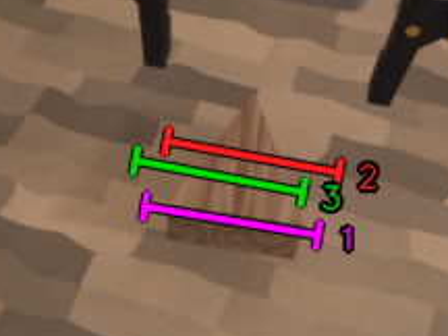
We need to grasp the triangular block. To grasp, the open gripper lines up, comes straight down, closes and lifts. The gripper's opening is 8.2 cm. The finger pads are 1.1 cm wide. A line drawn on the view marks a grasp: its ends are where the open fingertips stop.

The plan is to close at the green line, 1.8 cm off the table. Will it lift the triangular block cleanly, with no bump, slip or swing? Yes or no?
Yes
